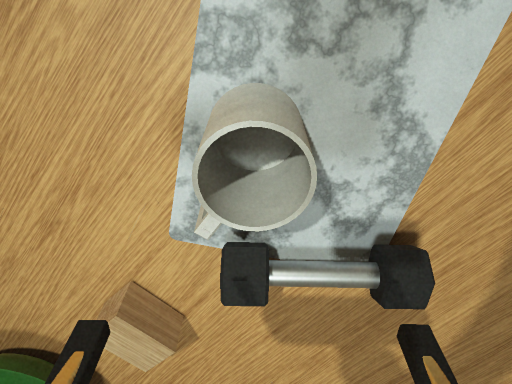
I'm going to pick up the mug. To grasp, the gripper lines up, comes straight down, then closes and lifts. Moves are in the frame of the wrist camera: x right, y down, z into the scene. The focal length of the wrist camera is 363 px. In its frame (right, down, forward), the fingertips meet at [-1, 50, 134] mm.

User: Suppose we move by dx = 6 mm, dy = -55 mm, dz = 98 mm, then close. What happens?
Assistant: It's held firmly, and lifts cleanly.

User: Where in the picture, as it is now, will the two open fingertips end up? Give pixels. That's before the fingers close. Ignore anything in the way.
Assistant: [180, 183] and [346, 186]

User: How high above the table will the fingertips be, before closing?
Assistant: 77 mm

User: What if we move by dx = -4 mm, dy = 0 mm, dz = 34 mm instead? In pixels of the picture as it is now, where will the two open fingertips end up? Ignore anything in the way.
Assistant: [129, 299] and [359, 302]

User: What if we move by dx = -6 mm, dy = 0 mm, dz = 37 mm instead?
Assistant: [129, 297] and [355, 300]

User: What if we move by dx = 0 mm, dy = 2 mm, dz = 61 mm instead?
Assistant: [155, 286] and [353, 289]
